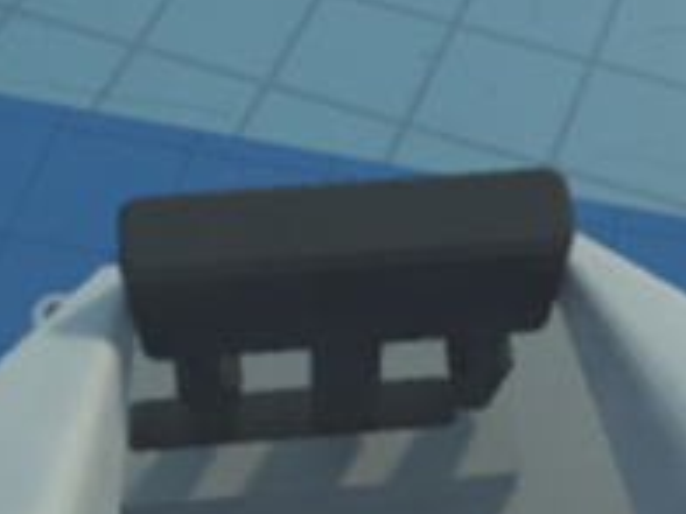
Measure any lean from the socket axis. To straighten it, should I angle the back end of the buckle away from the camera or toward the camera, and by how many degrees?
Away from the camera, 12 degrees
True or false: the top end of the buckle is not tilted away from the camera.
True
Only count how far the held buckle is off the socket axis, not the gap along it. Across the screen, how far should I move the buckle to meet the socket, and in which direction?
6.0 mm to the left
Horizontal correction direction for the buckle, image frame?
left
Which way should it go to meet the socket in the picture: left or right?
Left
